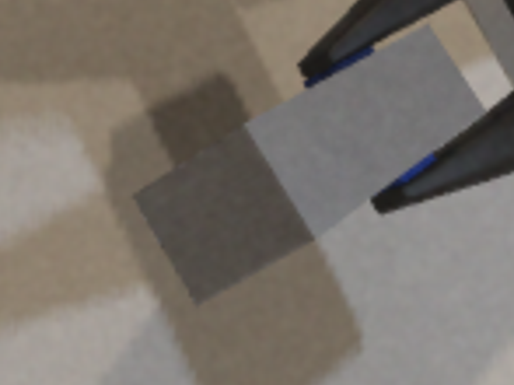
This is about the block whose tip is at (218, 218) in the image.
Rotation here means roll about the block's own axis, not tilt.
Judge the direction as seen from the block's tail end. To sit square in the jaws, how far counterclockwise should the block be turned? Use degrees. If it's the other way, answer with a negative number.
5
